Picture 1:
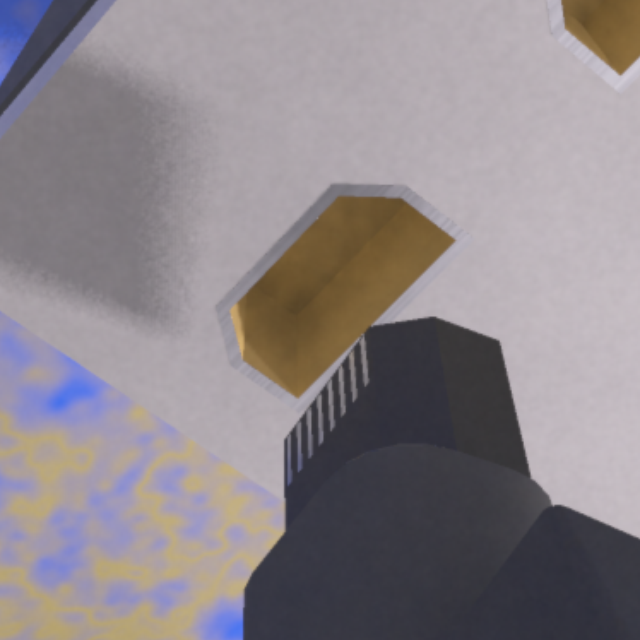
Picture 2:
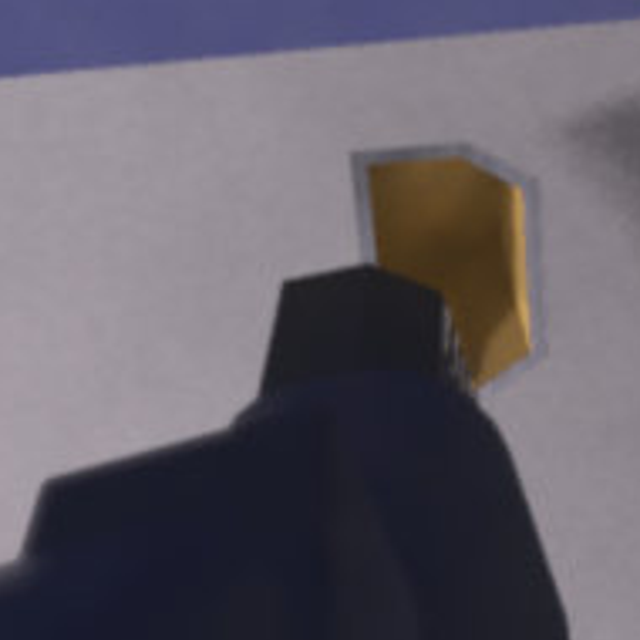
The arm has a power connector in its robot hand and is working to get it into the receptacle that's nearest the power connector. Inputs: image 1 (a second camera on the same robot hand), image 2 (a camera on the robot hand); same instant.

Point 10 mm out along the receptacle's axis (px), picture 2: [480, 415]
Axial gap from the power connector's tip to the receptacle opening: 8.7 mm
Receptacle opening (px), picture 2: [452, 279]
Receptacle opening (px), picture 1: [329, 287]
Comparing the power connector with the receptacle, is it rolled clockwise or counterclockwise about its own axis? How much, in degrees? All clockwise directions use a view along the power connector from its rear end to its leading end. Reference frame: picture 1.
13° counterclockwise
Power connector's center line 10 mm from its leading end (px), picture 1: [394, 547]
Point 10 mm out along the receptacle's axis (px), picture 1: [336, 379]
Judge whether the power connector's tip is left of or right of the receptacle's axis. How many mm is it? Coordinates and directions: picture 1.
2.5 mm right
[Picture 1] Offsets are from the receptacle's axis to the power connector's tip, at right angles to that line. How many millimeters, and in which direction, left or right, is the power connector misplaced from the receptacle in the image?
2.5 mm, right
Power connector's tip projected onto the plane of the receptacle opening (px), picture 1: [368, 319]
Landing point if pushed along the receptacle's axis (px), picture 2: [386, 282]
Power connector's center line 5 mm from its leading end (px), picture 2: [398, 466]
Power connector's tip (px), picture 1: [378, 400]
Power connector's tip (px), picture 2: [402, 398]
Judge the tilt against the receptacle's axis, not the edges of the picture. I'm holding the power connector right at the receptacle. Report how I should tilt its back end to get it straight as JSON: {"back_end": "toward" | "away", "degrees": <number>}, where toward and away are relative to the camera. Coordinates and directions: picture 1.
{"back_end": "toward", "degrees": 12}
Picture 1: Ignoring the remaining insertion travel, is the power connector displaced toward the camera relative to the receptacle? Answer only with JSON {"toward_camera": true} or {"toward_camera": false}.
{"toward_camera": false}
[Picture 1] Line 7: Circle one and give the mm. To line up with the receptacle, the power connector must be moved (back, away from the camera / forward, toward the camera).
Forward, toward the camera, 2.8 mm
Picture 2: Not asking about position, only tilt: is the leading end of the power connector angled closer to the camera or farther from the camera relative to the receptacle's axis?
Farther
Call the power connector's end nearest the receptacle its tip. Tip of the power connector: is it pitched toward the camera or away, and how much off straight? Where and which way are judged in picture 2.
Away, 9°
